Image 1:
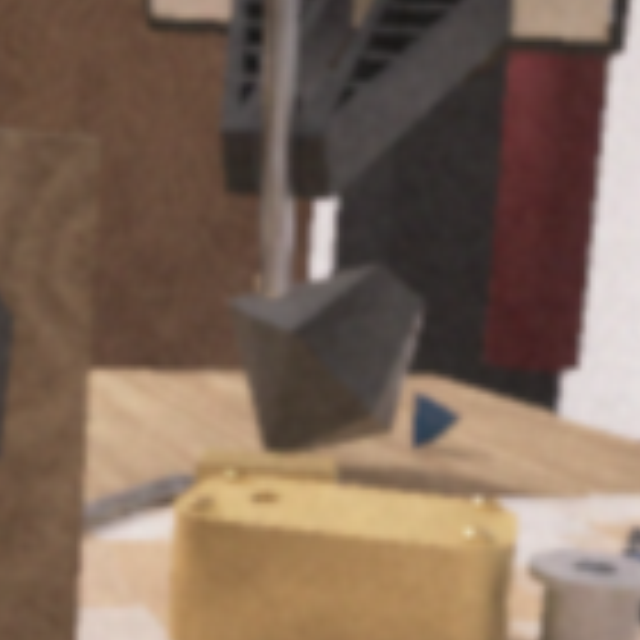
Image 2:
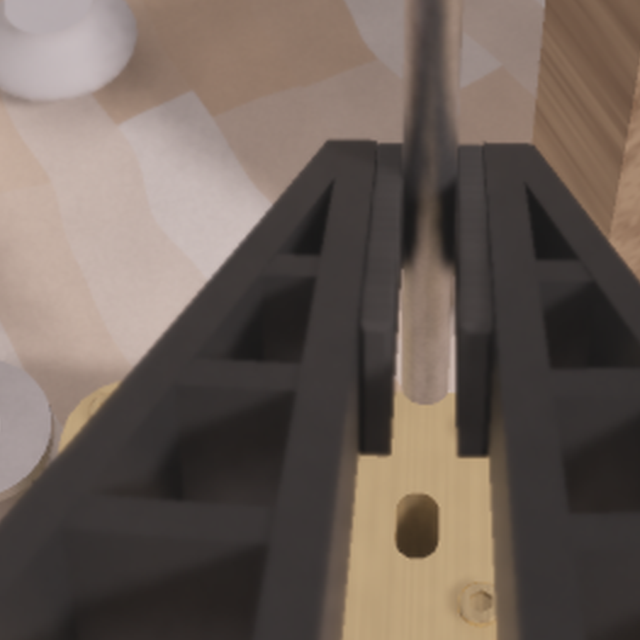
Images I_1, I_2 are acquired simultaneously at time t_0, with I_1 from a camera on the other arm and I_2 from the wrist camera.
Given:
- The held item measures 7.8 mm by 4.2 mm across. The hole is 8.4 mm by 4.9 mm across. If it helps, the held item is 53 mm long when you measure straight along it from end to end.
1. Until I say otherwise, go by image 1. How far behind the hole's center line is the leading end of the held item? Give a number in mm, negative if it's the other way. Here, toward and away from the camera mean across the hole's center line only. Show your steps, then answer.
Image 1: leading end at [274, 292], hole at [265, 497]
Image 2: leading end at [425, 375], hole at [417, 525]
Let g be the gap along the axis, d the offset away from image 1's camera, and s the offset to the right in image 1
s ≈ -0.8 mm
In image 1 it looks 33.2 mm out along the axis: 0.97 g + 0.23 d = 33.2
In image 2 it looks 14.1 mm out along the axis: 0.4 g - 0.9 d - 0.18 s = 14.1
Solving: g = 34.3 mm, d = -0.3 mm
Answer: -0.3

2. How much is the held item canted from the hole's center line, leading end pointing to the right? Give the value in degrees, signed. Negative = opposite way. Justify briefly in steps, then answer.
Leading end at [274, 292]
30 mm back along its center line: [279, 101]
If it were straight, that would be at [287, 102]
The difference has a component of 8.0 px to the left
At about 6.42 px/mm, that's 8.0 / 6.42 = 1.2 mm
Its rear end leans asin(1.2 / 30) = 2° that way, so its leading end points to the right
Answer: 2

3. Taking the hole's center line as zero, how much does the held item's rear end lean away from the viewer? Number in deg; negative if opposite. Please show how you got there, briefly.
If it were straight, the held item would be seen about 87° from end-on
It's seen about 77° from end-on
Its rear end leans 87 - 77 = 10° toward the viewer, so its leading end points away from the viewer
Answer: -10

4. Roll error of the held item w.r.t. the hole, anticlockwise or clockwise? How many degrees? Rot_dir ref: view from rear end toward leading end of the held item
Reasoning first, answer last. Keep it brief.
Across its leading end, its midline runs from [264, 291] to [285, 292]
Matched to the hole, that would run from [264, 291] to [285, 292]
So it's rolled about 0°
Answer: 0 degrees
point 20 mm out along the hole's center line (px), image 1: [273, 378]
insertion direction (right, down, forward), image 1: [-0.08, 0.99, 0.15]
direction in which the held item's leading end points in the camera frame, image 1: [-0.05, 0.95, 0.31]
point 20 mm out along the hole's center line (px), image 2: [417, 447]
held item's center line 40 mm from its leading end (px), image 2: [433, 25]
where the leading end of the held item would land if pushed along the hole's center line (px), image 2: [423, 523]
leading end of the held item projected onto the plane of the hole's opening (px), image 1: [260, 497]
